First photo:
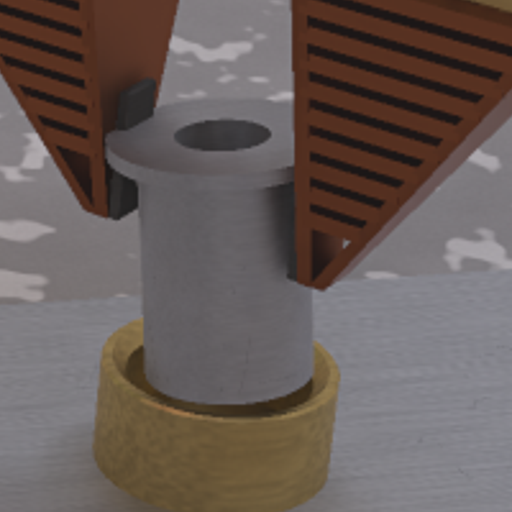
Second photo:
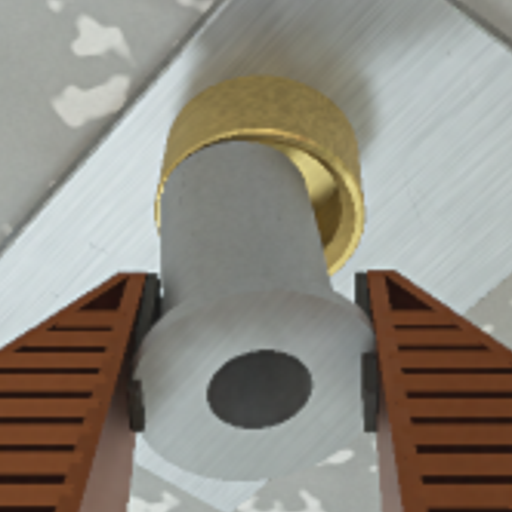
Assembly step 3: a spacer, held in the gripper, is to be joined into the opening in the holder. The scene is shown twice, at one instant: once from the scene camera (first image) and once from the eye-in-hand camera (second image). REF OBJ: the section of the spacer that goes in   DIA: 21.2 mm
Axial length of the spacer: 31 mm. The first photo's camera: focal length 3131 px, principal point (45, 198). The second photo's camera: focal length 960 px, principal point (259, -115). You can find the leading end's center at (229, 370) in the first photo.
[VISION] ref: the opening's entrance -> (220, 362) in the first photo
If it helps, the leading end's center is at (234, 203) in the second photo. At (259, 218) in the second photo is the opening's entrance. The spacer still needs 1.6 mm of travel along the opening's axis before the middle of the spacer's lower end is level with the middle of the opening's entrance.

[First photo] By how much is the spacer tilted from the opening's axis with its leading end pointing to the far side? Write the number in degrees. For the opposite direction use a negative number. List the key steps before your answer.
If it were straight, the spacer would be seen about 63° from end-on
It's seen about 66° from end-on
Its tail end leans 66 - 63 = 3° to the far side, so its leading end points to the near side
Answer: -3

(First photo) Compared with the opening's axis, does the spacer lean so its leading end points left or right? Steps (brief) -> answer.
Leading end at (229, 370)
30 mm back along its center line: (222, 145)
If it were straight, that would be at (253, 152)
The difference has a component of 31.1 px left
At about 8.2 px/mm, that's 31.1 / 8.2 = 3.8 mm
Its tail end leans asin(3.8 / 30) = 7° that way, so its leading end points right
Answer: Right

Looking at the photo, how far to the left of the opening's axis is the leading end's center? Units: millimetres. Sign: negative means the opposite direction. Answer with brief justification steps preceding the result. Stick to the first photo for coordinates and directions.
Leading end at (229, 370), opening at (220, 362)
Gap along the axis ≈ 1.6 mm
Pushed straight in, it lands at (228, 381)
Its miss has a component of 9.2 px right
Scale that way ≈ 7.9 px/mm
Offset = 9.2 / 7.9 = 1.2 mm
Answer: -1.2

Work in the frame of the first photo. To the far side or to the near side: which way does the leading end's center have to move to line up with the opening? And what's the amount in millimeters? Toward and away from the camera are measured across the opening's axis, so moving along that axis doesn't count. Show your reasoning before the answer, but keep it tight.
The first photo: leading end at (229, 370), opening at (220, 362)
The second photo: leading end at (234, 203), opening at (259, 218)
Let g be the gap along the axis, d the offset away from the first photo's camera, and s the offset to the right in the first photo
s ≈ 1.2 mm
In the first photo it looks -0.9 mm out along the axis: 0.89 g + 0.46 d = -0.9
In the second photo it looks -3.6 mm across the axis (right is positive): 0.51 d - 0.86 s = -3.6
Solving: g = 1.6 mm, d = -5.0 mm
Answer: Far side, 5.0 mm
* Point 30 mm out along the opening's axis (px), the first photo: (244, 147)
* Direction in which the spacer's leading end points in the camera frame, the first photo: [0.05, 0.94, 0.35]
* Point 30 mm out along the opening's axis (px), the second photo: (252, 396)
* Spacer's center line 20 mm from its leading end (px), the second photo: (249, 312)
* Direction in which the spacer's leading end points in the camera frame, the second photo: [-0.12, -0.36, 0.93]
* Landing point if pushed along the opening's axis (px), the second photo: (234, 195)

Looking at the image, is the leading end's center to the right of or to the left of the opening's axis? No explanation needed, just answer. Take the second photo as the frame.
Left

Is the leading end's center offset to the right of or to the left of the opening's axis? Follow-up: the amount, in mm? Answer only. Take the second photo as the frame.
Left, 3.7 mm

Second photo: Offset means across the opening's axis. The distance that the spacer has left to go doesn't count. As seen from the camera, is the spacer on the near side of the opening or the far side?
near
